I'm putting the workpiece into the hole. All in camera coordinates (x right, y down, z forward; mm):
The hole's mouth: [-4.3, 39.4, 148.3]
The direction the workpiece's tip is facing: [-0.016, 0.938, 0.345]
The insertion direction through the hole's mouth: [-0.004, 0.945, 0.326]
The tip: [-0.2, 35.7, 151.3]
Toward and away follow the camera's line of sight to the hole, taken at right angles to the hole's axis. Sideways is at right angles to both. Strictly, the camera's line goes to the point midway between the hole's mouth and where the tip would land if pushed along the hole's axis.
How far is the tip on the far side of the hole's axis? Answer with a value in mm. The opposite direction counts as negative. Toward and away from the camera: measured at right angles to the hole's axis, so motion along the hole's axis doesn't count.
4.0

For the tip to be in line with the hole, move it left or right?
left

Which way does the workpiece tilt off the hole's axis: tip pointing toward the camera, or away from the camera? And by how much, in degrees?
away, 1°

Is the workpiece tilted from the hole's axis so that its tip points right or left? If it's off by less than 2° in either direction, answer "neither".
neither
